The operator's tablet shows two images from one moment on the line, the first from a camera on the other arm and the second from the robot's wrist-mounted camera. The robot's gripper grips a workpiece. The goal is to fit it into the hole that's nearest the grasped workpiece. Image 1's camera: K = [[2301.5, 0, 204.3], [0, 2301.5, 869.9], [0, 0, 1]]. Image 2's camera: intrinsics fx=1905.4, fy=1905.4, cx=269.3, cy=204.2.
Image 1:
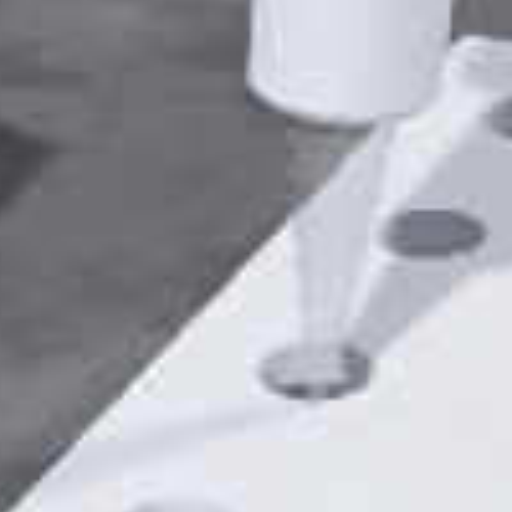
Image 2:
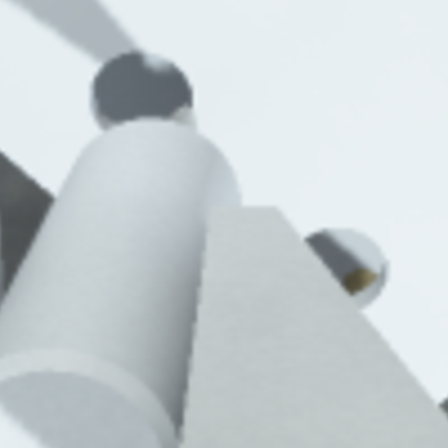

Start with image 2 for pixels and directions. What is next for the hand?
Tilt the workpiece's tail end 4.2° right and 5.9° away from the camera, pivoting on its tip. Move the workpiece 5 mm left and 1 mm toward the camera. Then slide it straight in.
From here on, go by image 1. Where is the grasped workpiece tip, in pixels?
[318, 394]
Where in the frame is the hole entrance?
[316, 370]
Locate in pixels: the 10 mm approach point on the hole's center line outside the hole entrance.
[315, 266]
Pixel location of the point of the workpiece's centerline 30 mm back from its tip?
[348, 45]
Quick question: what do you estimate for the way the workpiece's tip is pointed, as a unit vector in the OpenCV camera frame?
[-0.05, 0.80, 0.60]
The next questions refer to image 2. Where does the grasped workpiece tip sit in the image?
[185, 115]
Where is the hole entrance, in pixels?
[141, 100]
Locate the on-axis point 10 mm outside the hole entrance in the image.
[134, 141]
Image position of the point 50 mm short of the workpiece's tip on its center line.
[117, 304]
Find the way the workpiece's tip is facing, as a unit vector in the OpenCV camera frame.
[0.06, -0.33, 0.94]
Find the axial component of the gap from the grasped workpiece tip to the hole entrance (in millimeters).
0 mm
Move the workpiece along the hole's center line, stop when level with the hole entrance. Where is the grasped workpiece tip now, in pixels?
[185, 114]
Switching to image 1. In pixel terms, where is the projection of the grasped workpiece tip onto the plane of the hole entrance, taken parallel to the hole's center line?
[318, 397]
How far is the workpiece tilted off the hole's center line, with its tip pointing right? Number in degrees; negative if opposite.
-5.0
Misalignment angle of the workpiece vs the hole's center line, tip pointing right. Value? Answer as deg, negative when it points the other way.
-5.0
